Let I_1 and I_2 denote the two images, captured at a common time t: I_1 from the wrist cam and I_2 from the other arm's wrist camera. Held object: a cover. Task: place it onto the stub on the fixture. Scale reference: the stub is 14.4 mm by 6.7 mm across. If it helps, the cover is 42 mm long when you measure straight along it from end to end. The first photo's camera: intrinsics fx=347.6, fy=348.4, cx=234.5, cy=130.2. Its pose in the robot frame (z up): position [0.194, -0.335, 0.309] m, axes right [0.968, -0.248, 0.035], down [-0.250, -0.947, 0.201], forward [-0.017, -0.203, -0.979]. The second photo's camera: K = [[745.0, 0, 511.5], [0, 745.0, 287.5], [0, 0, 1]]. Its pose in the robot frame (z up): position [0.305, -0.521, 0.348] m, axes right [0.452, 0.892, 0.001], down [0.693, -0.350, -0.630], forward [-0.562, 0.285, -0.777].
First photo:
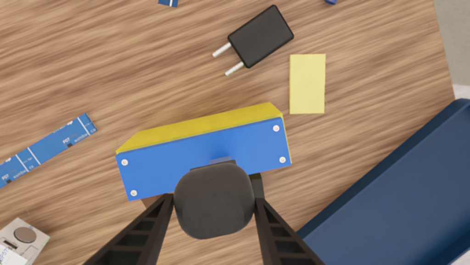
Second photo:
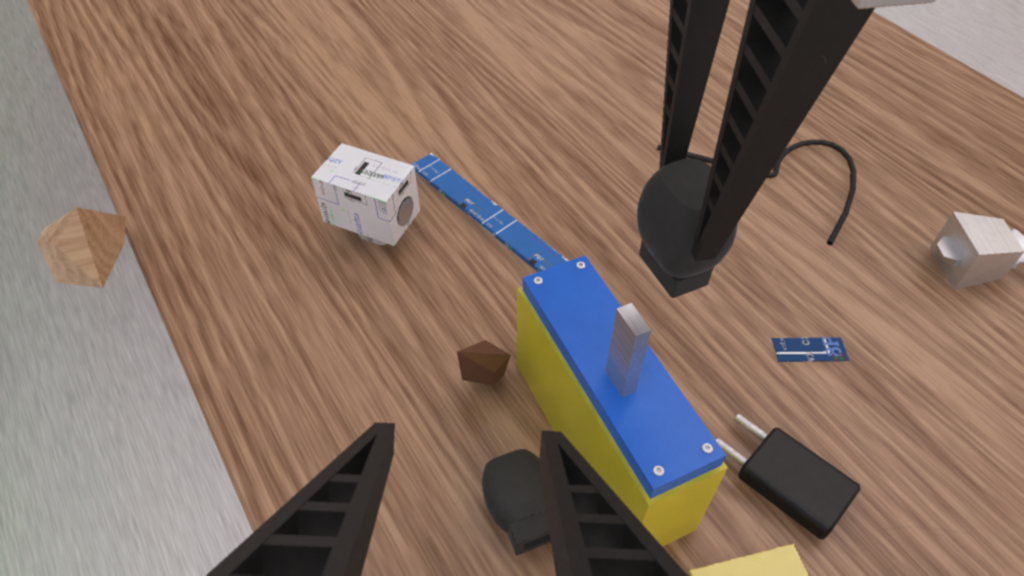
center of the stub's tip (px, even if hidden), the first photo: (220, 185)
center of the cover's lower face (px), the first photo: (215, 178)
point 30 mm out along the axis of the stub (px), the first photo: (220, 207)
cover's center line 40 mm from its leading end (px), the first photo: (213, 213)
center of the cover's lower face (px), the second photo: (672, 269)
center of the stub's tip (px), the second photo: (633, 319)
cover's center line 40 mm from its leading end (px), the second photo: (694, 187)
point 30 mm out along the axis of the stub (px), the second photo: (644, 267)
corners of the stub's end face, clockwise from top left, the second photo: (616, 308), (631, 302), (651, 330), (636, 336)
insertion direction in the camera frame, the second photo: [0.00, 0.63, 0.78]
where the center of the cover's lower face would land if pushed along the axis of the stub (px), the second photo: (662, 309)
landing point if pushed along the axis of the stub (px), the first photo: (216, 164)

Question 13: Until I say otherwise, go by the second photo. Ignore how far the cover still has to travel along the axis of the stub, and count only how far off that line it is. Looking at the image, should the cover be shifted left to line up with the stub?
Yes

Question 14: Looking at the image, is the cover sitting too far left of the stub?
No

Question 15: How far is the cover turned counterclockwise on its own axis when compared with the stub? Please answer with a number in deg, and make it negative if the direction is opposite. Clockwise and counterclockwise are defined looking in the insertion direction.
-1

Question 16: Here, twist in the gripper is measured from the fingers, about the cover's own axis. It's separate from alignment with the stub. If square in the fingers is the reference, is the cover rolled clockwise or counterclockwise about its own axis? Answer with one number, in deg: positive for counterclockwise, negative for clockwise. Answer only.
16

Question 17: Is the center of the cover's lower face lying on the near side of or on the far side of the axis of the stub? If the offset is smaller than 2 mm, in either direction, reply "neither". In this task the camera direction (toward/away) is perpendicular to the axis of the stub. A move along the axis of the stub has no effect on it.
far side

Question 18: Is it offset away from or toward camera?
Away
